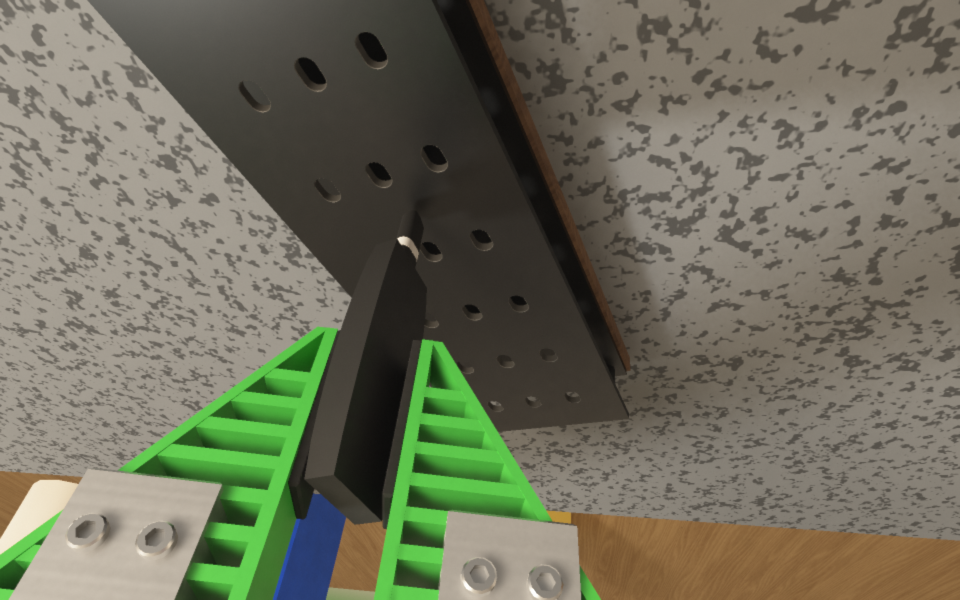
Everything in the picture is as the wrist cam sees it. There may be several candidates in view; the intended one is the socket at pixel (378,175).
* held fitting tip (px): (414, 216)
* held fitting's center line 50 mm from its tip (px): (370, 396)
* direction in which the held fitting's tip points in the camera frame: [0.07, -0.69, 0.72]
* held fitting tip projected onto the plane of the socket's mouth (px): (416, 211)
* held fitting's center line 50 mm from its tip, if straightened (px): (363, 416)
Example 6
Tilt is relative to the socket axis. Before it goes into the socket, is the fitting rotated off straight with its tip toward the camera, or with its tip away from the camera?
It's rotated with its tip away from the camera.
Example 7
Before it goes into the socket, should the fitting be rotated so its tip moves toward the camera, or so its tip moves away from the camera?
It should be rotated so its tip moves toward the camera.
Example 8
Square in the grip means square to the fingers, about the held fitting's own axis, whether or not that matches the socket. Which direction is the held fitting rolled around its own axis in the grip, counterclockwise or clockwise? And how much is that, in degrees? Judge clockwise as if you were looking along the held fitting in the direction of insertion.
counterclockwise, 28°
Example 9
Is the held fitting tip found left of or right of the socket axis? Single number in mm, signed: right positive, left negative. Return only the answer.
10.0
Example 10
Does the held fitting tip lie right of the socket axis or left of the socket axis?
right
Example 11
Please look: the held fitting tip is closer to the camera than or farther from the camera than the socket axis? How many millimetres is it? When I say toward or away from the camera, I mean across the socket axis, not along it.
farther, 7.0 mm
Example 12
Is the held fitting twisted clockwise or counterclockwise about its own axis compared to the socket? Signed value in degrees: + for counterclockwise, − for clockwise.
-1
